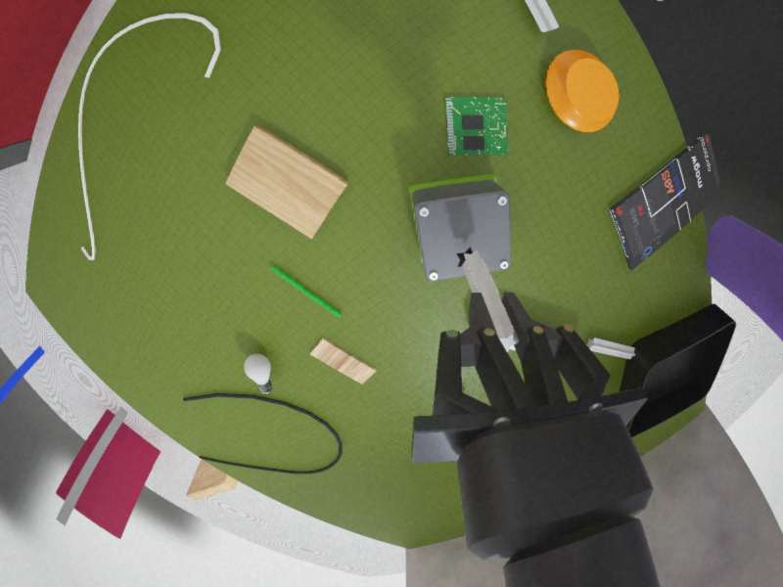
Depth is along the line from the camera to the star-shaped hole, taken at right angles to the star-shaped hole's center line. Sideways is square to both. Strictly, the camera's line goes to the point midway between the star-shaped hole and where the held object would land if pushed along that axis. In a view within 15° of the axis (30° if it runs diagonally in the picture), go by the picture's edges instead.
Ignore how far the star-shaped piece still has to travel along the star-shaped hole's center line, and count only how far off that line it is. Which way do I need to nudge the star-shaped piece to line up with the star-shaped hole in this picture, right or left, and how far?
Left, 2.5 mm
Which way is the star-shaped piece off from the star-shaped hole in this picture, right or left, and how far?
Right, 2.5 mm
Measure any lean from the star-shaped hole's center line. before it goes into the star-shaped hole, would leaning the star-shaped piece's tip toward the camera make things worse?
yes
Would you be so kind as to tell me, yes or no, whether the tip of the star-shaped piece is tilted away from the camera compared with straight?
No
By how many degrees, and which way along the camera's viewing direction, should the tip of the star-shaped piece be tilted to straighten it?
2° away from the camera
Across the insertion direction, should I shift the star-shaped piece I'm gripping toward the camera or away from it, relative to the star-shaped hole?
I should shift it away from the camera.
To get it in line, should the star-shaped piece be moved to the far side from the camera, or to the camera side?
To the far side from the camera, 5.4 mm.
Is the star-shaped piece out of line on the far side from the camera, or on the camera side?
On the camera side, 5.4 mm.
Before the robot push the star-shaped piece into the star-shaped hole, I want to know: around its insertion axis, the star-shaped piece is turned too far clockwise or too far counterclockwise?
Too far clockwise
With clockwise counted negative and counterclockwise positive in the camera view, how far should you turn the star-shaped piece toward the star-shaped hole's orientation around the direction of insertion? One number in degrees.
+10°
